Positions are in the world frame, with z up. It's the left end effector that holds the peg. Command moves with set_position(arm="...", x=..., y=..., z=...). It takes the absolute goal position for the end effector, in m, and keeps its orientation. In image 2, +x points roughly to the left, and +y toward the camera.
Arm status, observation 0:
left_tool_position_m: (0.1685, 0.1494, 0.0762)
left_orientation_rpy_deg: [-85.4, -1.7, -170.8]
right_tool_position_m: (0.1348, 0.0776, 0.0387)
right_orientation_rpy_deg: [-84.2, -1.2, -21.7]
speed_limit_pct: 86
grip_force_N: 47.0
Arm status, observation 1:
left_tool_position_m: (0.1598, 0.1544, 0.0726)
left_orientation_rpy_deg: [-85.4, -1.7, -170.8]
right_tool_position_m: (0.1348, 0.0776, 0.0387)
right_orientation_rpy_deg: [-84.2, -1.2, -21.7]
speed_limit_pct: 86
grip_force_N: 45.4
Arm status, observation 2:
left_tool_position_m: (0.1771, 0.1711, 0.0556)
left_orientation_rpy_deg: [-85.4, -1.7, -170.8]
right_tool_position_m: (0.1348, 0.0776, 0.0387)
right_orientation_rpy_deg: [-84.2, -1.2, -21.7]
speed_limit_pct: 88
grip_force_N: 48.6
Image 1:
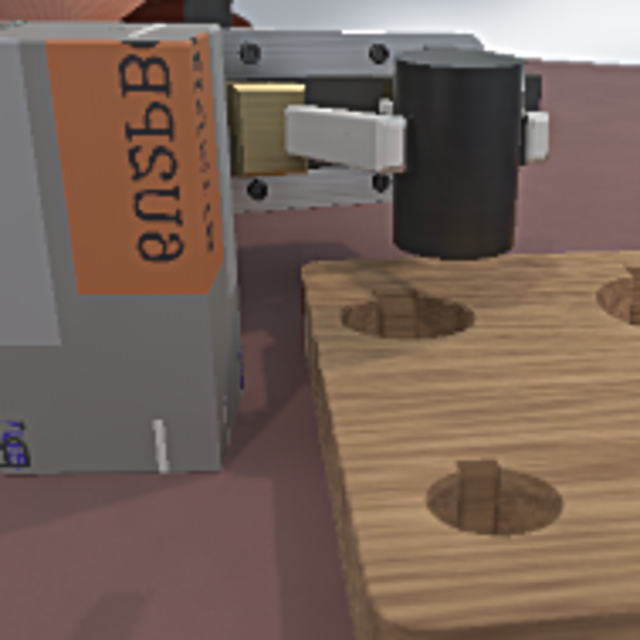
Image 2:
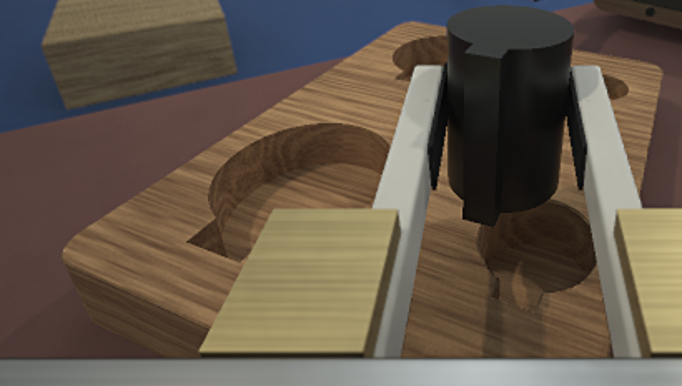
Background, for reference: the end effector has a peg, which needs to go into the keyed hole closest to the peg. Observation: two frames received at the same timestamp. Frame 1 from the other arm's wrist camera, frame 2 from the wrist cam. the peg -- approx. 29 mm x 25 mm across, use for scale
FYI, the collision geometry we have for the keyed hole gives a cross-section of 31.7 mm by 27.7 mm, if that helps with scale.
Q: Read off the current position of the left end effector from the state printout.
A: (0.1771, 0.1711, 0.0556)
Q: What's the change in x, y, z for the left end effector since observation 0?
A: (0.0086, 0.0217, -0.0206)
